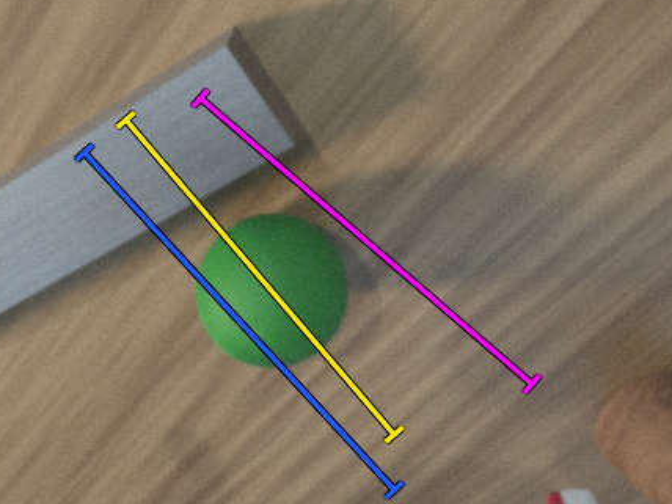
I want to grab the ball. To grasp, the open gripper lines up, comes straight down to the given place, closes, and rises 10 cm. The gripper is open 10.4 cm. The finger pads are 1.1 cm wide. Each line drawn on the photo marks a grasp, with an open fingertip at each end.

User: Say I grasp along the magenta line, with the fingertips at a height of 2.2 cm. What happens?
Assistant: The fingers miss it, and close on air.
